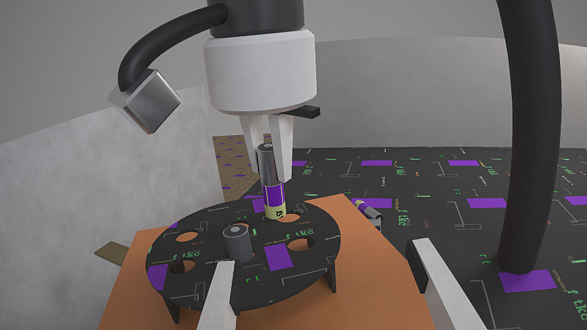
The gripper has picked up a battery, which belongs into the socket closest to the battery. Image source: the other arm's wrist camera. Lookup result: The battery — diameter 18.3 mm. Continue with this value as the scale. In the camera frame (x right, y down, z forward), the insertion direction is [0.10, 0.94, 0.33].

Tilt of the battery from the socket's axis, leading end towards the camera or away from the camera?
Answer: away
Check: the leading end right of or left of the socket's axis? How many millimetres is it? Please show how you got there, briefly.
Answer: Leading end at (275, 213), socket at (288, 216)
Gap along the axis ≈ 1.4 mm
Pushed straight in, it lands at (276, 214)
Its miss has a component of 11.9 px left
Scale that way ≈ 1.13 px/mm
Offset = 11.9 / 1.13 = 10.5 mm
Answer: left, 10.5 mm
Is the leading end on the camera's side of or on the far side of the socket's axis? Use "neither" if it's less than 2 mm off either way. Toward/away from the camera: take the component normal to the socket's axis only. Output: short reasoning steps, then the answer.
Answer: Leading end at (275, 213), socket at (288, 216)
Gap along the axis ≈ 1.4 mm
Pushed straight in, it lands at (276, 214)
Its miss has a component of 3.1 px away from the camera
Scale that way ≈ 0.52 px/mm
Offset = 3.1 / 0.52 = 6.0 mm
Answer: far side
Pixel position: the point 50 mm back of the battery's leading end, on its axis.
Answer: (269, 163)
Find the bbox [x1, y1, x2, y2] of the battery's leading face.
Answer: [265, 207, 286, 219]
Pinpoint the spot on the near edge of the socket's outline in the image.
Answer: (289, 222)
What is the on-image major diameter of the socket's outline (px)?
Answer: 24 px
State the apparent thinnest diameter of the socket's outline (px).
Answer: 11 px
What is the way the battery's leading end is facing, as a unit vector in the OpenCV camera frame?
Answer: [0.05, 0.88, 0.46]
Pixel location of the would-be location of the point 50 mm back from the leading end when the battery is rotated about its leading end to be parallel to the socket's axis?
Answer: (268, 160)
